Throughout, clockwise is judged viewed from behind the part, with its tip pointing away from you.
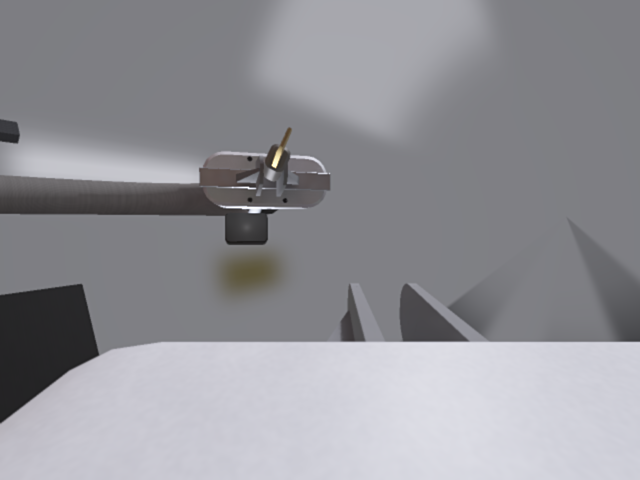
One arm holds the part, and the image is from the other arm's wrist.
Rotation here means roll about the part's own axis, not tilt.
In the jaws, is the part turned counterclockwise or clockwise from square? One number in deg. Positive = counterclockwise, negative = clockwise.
25
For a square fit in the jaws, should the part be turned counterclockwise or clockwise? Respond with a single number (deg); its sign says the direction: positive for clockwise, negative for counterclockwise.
25
